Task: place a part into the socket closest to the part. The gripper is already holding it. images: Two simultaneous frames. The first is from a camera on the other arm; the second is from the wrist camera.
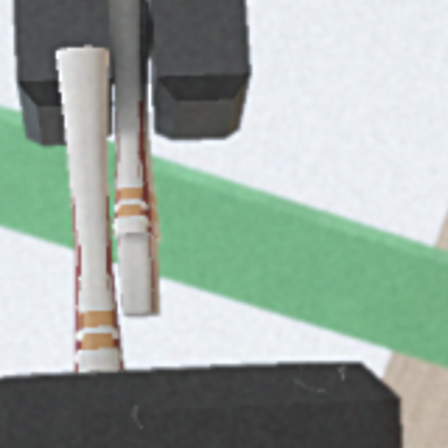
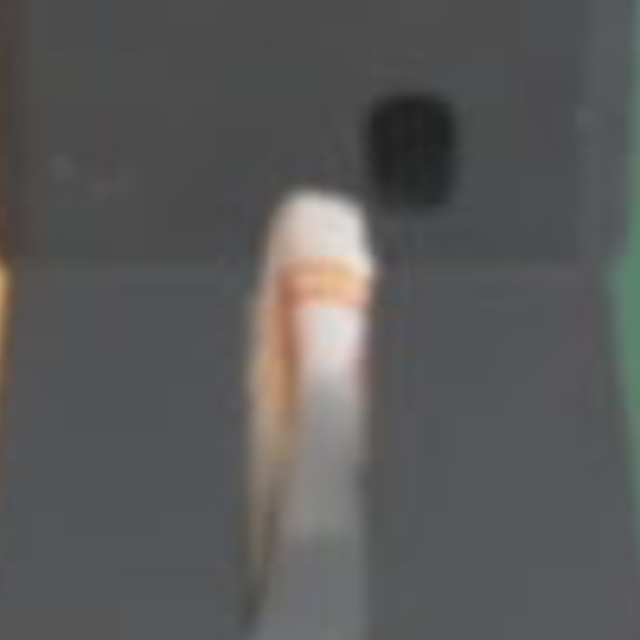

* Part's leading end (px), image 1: [141, 315]
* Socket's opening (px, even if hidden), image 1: [100, 370]
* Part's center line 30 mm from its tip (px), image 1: [127, 9]
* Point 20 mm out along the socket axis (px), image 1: [89, 162]
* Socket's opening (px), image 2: [410, 154]
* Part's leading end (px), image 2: [312, 249]
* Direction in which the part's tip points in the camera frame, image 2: [0.00, -0.49, 0.87]
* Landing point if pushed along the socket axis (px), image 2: [312, 204]
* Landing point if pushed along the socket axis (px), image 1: [144, 367]
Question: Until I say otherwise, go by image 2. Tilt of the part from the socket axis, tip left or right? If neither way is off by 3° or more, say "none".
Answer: none
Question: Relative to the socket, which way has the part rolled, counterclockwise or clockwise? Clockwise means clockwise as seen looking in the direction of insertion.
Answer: Clockwise
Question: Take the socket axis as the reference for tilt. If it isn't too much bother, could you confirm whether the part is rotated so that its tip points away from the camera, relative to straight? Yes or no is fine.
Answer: No
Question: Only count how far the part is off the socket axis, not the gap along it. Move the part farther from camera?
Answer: No
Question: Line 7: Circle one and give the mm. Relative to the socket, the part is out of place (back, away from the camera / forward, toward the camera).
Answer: Back, away from the camera, 2 mm
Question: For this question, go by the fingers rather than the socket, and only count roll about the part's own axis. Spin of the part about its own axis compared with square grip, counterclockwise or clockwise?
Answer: Clockwise
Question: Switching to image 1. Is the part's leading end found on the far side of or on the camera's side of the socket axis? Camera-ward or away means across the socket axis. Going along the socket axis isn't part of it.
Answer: Far side
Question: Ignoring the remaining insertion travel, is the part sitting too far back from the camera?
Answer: Yes.
